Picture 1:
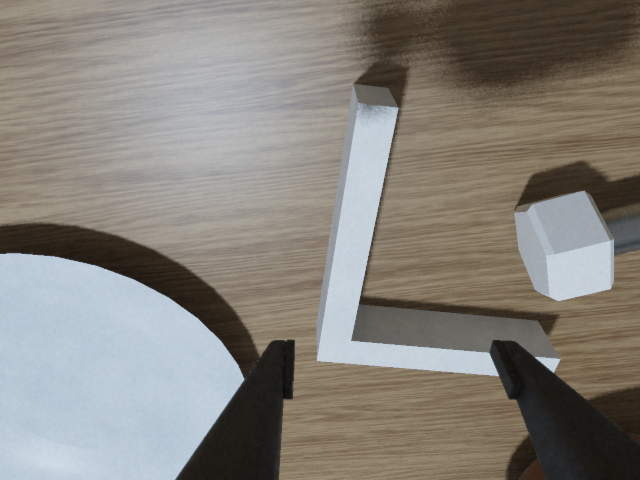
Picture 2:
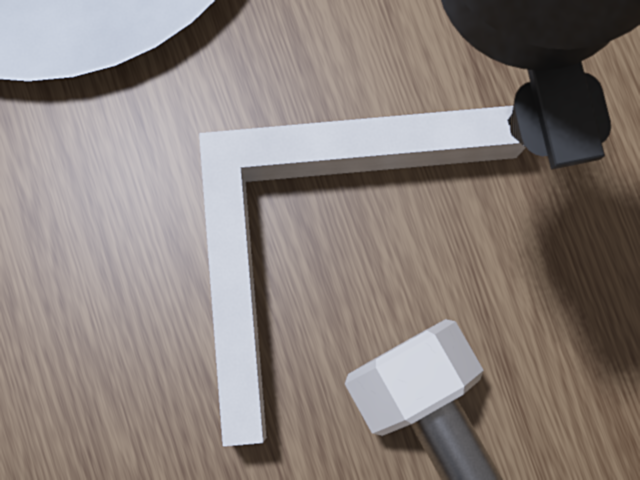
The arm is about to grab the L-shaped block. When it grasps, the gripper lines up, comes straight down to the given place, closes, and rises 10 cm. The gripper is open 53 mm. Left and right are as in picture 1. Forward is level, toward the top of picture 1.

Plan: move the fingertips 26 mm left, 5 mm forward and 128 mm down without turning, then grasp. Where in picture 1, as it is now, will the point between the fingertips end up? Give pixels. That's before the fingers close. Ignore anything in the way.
[305, 155]

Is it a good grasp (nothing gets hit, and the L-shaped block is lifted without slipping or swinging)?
No

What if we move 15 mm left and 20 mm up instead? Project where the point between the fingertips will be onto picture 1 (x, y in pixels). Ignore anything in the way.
[339, 406]

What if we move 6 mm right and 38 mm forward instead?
[429, 222]

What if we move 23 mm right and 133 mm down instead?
[403, 160]

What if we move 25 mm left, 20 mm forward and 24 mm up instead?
[298, 353]
